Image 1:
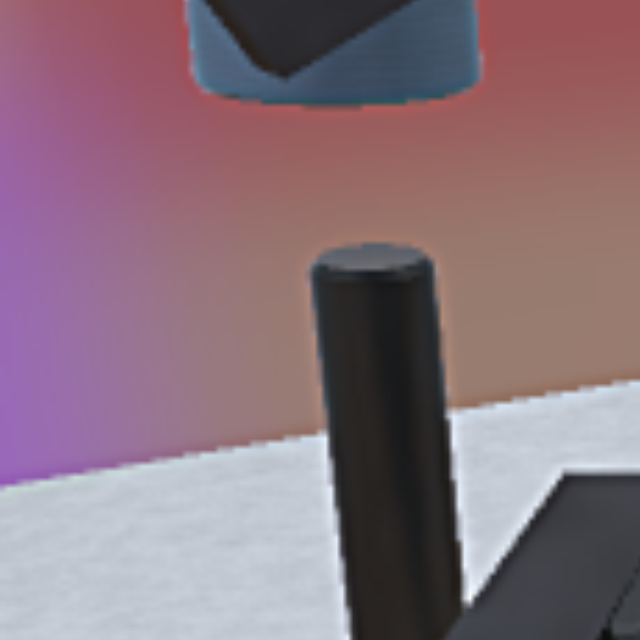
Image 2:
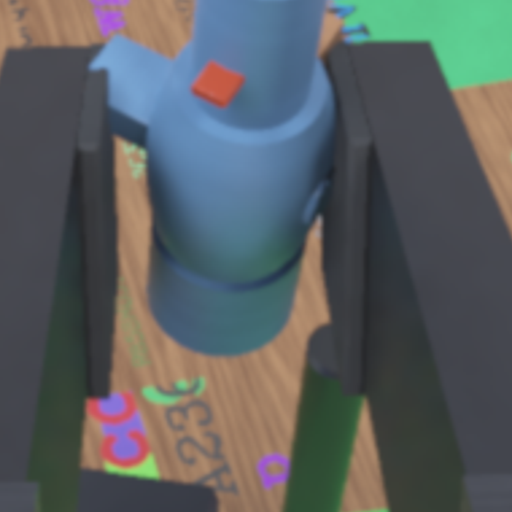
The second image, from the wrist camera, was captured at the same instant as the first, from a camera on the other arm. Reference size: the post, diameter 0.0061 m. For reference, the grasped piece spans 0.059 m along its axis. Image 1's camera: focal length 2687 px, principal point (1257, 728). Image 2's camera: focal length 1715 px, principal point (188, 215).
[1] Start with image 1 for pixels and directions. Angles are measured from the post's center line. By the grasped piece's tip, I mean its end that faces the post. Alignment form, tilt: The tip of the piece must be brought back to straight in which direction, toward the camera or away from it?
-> The tip must be brought back 2° away from the camera.
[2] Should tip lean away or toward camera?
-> away
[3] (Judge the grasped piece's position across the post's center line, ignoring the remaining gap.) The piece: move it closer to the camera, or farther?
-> Farther
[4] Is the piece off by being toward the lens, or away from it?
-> Toward the lens, 11 mm.
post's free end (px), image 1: (371, 256)
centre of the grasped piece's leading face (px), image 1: (340, 84)
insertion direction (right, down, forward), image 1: [-0.04, 0.91, 0.42]
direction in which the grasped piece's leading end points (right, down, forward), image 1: [-0.04, 0.92, 0.39]
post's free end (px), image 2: (340, 347)
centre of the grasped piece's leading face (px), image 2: (220, 293)
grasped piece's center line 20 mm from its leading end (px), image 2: (240, 151)
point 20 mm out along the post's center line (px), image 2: (363, 220)
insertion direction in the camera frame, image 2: [-0.02, 0.56, 0.83]
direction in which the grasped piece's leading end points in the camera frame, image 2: [-0.06, 0.55, 0.83]
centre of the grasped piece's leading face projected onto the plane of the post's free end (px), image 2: (216, 359)
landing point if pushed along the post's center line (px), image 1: (364, 318)
